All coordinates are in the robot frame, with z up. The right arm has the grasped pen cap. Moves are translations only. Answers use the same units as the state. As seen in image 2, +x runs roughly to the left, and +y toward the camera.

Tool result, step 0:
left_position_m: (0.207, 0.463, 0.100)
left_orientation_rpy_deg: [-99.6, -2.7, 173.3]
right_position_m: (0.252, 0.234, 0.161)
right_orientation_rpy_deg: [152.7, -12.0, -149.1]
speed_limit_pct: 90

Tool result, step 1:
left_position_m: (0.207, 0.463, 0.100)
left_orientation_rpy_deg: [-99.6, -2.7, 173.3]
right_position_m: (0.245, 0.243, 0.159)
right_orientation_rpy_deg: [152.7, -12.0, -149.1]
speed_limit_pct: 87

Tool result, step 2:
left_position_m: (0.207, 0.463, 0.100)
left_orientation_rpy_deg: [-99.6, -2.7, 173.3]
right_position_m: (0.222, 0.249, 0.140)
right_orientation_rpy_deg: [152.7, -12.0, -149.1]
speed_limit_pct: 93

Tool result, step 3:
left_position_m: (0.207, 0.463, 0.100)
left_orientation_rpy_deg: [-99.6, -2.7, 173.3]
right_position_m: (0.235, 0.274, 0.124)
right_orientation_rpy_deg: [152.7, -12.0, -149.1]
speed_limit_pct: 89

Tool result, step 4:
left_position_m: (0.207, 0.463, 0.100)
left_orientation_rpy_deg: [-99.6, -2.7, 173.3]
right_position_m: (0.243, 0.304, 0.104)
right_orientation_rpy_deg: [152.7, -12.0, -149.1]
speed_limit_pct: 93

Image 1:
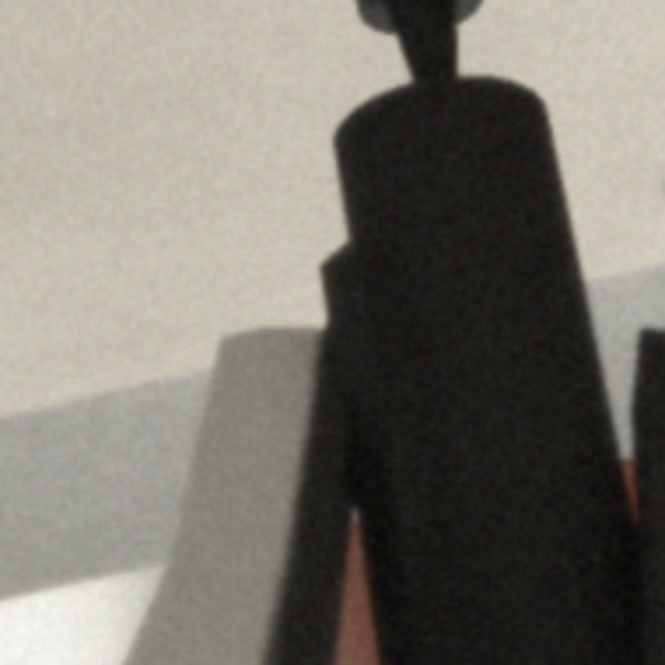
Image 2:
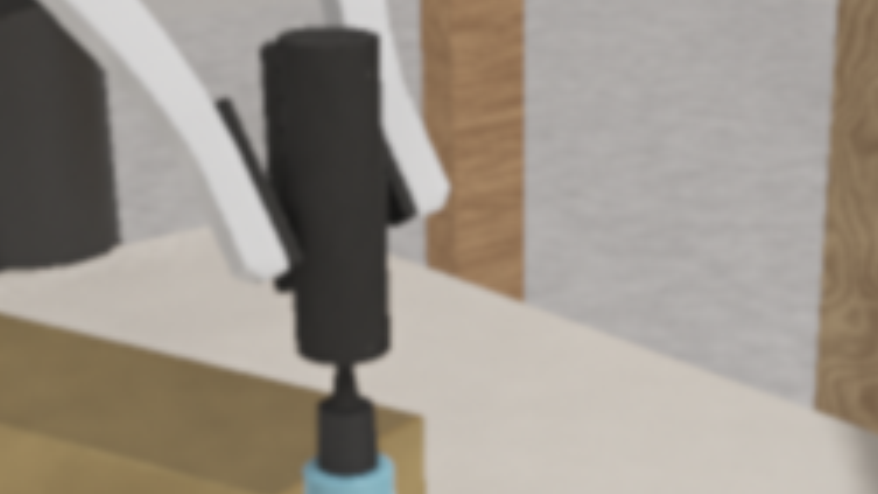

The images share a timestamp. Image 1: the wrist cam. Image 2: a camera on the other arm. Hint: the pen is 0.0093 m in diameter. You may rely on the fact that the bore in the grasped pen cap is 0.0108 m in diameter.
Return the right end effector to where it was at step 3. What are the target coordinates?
(0.235, 0.274, 0.124)

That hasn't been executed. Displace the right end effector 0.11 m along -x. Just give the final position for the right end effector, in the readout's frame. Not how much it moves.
(0.133, 0.304, 0.104)
